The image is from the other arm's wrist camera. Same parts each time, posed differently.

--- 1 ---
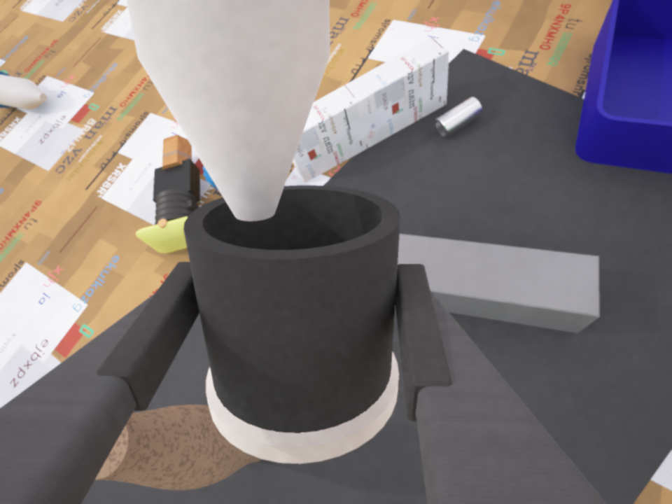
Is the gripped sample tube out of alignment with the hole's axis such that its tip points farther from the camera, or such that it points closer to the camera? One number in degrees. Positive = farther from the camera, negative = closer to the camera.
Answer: 0

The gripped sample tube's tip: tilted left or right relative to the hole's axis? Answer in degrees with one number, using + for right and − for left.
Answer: 0

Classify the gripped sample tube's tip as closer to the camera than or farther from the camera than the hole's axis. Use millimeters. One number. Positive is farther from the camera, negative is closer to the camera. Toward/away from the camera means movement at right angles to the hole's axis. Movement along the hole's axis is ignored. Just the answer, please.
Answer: 0
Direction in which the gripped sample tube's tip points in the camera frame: [0.02, 0.90, 0.43]

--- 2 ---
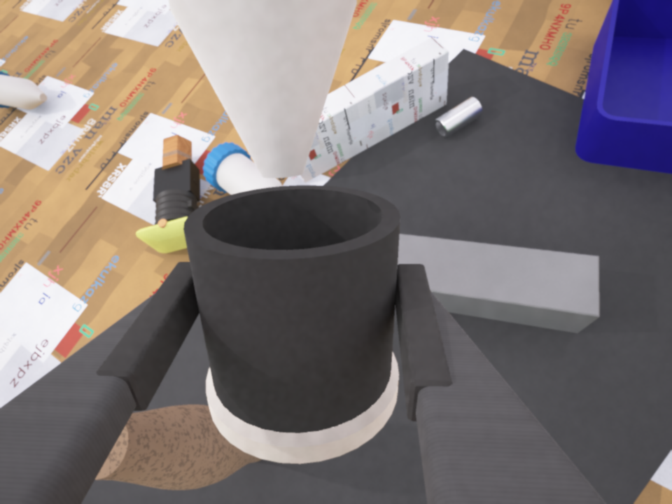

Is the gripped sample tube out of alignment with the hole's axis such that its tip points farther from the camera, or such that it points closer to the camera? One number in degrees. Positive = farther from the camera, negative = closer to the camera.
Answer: -8

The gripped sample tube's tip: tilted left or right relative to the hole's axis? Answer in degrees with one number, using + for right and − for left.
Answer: 2

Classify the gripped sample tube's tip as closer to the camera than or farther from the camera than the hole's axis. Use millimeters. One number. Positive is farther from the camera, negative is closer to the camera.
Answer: 0
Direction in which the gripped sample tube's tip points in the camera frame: [0.06, 0.95, 0.32]

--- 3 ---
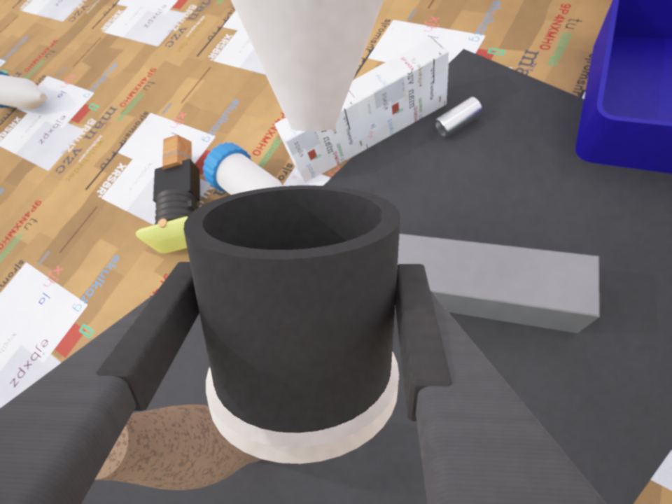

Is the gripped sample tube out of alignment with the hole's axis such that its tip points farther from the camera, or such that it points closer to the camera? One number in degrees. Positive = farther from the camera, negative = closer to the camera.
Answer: 0

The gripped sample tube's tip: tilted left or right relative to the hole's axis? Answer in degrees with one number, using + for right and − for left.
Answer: 0

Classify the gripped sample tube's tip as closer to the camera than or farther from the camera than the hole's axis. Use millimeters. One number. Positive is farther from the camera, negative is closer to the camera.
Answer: -3
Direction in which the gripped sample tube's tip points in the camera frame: [0.02, 0.90, 0.43]
